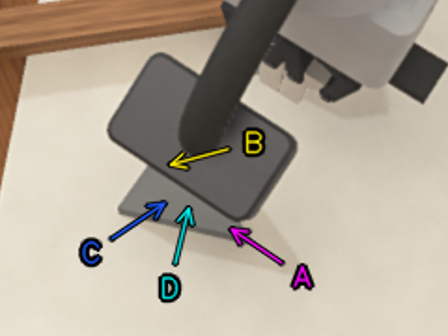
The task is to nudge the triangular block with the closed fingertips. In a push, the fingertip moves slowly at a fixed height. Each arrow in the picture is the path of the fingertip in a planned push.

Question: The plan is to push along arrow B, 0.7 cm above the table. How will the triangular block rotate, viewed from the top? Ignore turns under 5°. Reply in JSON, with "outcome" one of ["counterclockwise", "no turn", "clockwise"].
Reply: {"outcome": "counterclockwise"}

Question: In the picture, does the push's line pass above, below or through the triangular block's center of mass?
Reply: Above it

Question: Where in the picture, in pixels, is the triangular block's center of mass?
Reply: [180, 195]

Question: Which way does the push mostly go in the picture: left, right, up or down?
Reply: left

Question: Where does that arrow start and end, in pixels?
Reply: From [228, 149] to [170, 164]
